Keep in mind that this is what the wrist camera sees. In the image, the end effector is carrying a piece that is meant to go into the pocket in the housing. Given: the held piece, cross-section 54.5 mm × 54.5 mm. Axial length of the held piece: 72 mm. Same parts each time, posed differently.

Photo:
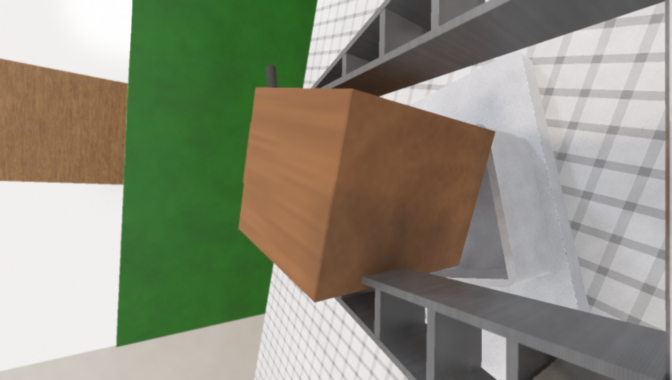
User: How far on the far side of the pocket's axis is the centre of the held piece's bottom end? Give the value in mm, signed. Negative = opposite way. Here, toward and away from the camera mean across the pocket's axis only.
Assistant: 1.4
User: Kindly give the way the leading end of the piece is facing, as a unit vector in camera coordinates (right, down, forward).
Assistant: [0.78, 0.02, 0.63]

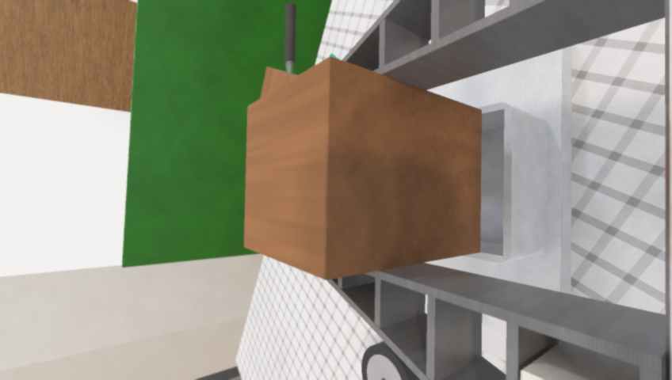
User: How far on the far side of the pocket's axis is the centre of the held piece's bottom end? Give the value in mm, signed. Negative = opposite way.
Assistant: 0.0
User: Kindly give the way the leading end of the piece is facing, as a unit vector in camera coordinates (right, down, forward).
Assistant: [0.80, 0.03, 0.60]
